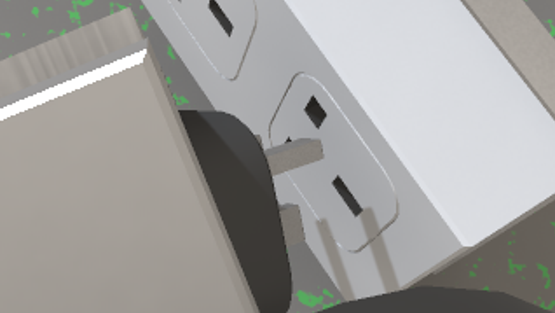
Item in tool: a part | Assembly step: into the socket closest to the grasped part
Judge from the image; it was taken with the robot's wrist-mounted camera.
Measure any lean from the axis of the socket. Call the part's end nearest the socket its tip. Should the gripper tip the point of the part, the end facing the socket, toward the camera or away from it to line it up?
Toward the camera
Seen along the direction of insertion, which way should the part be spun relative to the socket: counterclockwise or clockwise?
It should be spun counterclockwise.
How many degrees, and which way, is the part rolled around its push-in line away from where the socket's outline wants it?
31° clockwise.
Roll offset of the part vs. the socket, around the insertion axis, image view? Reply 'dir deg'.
cw 31
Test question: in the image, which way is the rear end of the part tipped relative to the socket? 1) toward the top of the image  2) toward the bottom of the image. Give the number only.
1
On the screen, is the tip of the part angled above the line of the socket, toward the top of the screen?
No
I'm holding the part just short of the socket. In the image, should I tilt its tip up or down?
Up
